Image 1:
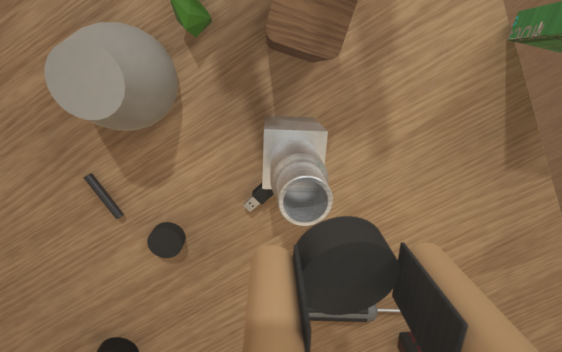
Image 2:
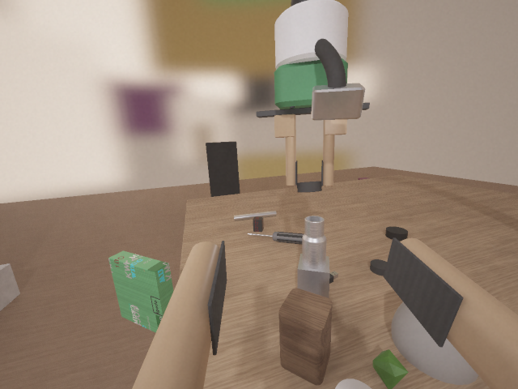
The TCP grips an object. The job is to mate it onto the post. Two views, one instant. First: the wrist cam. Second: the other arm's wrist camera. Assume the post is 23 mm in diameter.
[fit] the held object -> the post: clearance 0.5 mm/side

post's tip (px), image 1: (305, 202)
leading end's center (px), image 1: (338, 252)
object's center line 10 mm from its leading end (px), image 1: (348, 278)
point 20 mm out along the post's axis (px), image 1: (312, 226)
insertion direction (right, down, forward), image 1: [-0.03, -0.33, 0.94]
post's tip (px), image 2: (314, 218)
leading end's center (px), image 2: (309, 191)
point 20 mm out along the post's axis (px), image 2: (314, 203)
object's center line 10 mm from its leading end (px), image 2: (309, 183)
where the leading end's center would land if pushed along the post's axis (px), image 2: (309, 218)
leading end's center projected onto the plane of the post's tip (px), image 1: (319, 205)
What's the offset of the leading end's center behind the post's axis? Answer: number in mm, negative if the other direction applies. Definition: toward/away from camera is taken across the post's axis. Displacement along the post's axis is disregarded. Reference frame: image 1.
+3.3
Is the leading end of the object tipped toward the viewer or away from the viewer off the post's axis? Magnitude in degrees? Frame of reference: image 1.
11° toward
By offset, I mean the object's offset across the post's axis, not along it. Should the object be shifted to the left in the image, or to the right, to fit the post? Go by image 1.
It should be shifted to the left.
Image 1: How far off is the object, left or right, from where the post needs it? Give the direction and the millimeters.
5.2 mm right
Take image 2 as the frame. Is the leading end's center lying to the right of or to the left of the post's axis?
left
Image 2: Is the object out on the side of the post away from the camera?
Yes
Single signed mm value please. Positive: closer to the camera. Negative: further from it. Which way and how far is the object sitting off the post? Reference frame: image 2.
-1.5
